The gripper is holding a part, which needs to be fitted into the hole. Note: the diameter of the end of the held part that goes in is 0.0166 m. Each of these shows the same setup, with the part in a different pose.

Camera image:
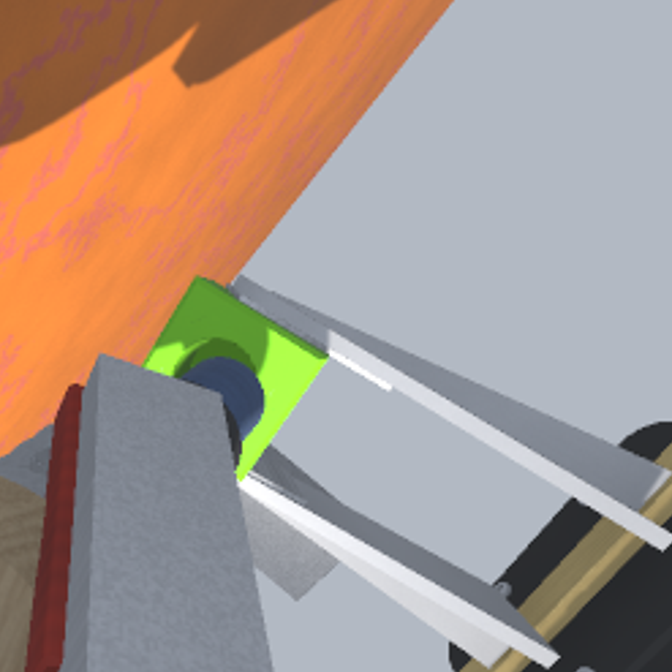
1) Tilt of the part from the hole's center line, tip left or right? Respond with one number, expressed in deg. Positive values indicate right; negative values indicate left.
12

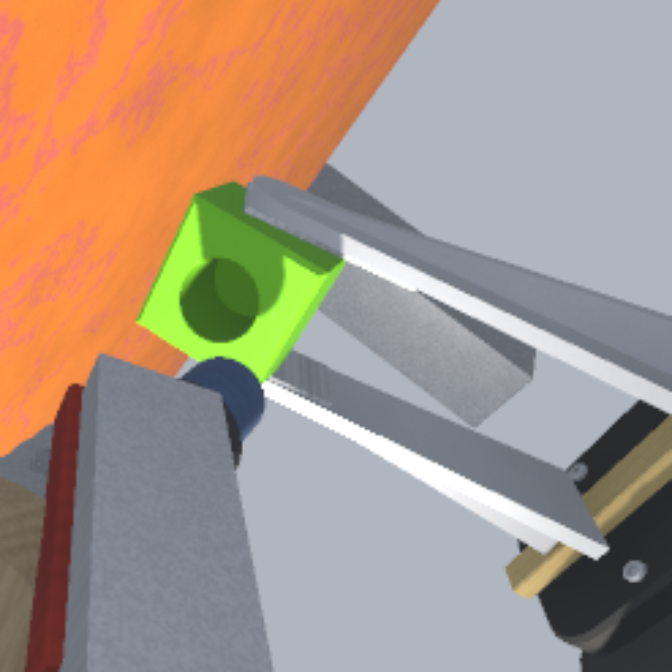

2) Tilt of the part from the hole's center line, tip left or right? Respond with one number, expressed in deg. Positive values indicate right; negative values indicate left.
1

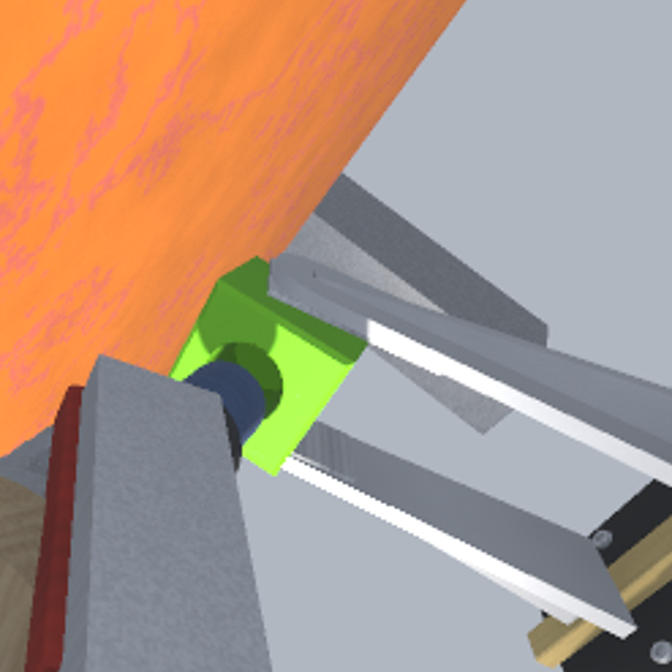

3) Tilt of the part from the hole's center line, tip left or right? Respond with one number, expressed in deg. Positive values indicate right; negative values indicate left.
0

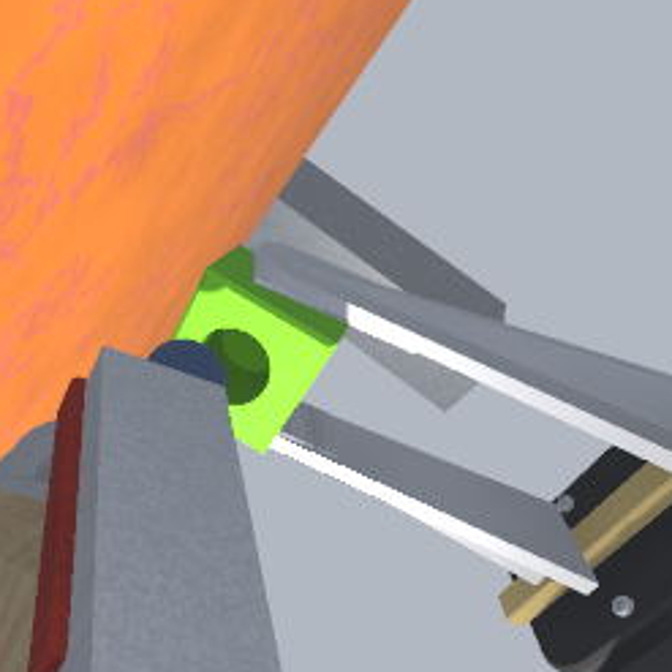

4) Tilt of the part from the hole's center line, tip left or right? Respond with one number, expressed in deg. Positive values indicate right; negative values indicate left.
-5

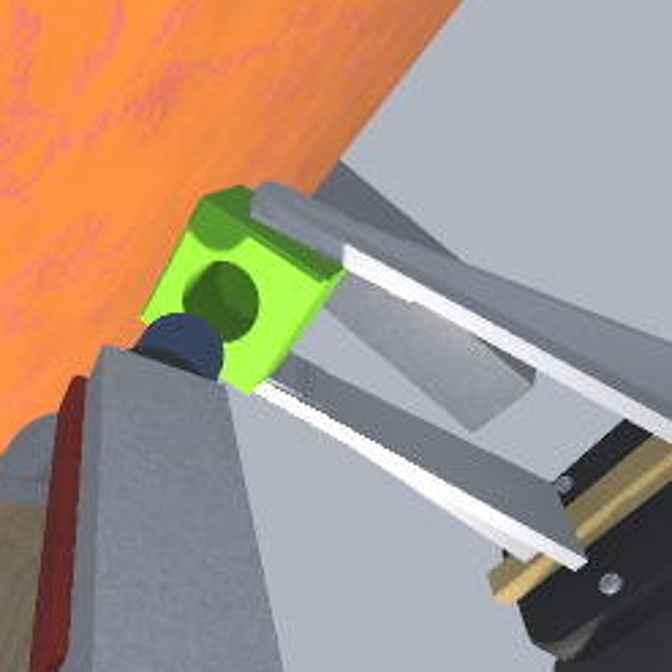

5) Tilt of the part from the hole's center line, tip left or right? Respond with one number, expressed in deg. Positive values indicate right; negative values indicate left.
-10
